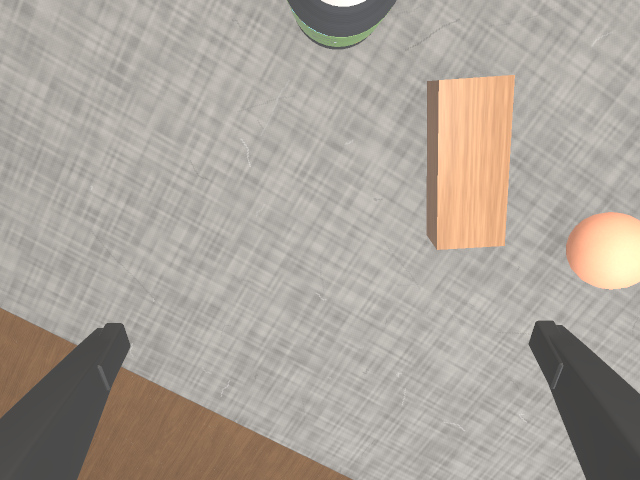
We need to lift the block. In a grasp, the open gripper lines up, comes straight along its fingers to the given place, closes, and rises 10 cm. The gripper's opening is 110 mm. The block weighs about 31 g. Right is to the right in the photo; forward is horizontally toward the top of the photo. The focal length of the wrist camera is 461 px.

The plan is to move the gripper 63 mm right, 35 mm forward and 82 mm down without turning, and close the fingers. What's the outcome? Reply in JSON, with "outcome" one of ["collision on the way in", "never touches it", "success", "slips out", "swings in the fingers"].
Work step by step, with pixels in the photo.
Open fingertips: (346, 163) and (612, 160)
Their height above the table: 29 mm
Way in: clear.
Between the pads: nothing. They close 6 mm short of it.
Answer: {"outcome": "never touches it"}

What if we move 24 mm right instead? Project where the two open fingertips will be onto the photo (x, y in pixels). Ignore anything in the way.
(216, 335) and (622, 332)

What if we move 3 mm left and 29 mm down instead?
(152, 291) and (484, 288)

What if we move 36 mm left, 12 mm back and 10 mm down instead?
(29, 351) and (390, 349)

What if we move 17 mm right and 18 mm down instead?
(205, 306) and (562, 304)

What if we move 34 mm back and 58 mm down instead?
(195, 336) and (459, 335)

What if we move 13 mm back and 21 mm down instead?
(159, 337) and (497, 335)

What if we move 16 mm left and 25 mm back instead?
(83, 410) and (461, 409)

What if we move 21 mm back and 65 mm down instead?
(197, 299) and (458, 298)
